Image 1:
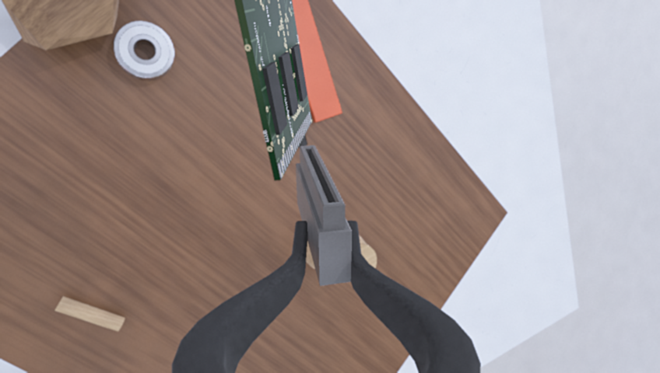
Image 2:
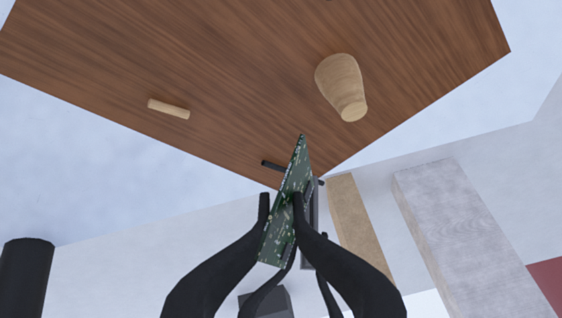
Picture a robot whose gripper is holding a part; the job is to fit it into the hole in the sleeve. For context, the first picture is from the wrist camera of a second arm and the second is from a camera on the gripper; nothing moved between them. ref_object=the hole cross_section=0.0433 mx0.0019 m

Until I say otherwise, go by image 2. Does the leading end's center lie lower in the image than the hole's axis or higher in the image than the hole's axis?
lower
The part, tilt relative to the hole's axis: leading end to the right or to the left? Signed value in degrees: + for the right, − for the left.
7.7
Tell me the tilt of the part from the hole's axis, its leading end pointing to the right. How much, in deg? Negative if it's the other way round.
7.7
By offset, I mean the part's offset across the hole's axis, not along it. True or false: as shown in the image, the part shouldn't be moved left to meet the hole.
True
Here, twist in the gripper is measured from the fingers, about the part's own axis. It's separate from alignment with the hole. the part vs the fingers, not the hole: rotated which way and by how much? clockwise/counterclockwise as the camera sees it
clockwise, 22.0°
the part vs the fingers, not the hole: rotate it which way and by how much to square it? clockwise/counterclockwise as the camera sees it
counterclockwise, 22.0°
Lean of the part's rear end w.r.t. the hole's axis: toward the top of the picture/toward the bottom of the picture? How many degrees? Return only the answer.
0.1° up
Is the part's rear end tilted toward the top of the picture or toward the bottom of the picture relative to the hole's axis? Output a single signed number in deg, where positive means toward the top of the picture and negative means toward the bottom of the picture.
0.1
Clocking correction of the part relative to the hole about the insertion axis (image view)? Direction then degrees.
CCW 18.7 deg
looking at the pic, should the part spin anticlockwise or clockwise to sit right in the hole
anticlockwise
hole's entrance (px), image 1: [318, 169]
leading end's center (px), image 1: [296, 146]
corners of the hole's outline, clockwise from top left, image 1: [305, 147], [310, 146], [336, 201], [329, 201]
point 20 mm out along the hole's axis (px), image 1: [317, 104]
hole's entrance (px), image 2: [311, 218]
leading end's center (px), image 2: [298, 225]
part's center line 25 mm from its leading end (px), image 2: [292, 216]
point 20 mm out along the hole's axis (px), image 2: [314, 210]
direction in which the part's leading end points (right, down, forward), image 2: [0.14, 0.34, 0.93]
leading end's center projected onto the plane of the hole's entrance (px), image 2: [297, 228]
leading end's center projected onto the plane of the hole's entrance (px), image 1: [297, 179]
